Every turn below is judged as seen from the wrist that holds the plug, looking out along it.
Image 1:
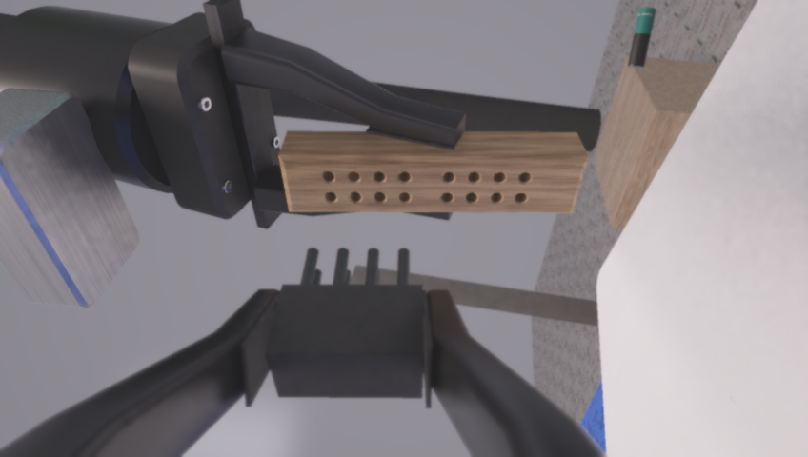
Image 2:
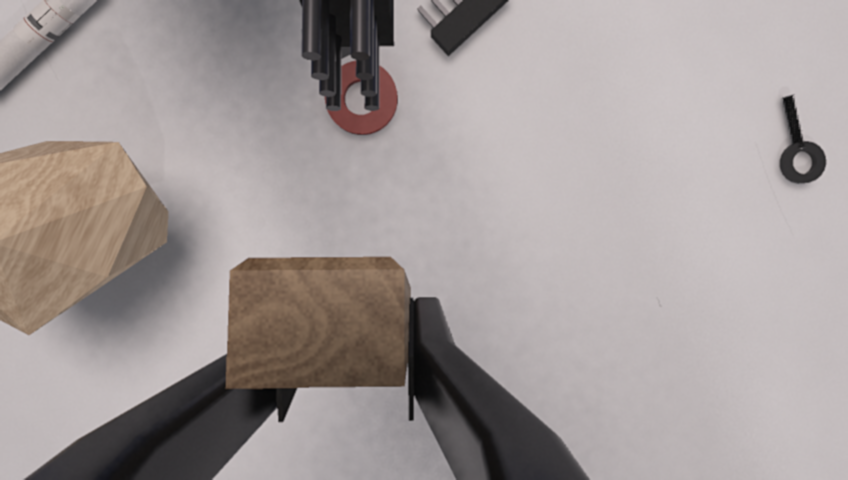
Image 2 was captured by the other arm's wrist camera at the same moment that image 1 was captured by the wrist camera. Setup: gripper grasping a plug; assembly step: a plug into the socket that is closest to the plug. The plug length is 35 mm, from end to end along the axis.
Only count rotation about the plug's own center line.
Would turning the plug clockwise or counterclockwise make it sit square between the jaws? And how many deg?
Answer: 0°
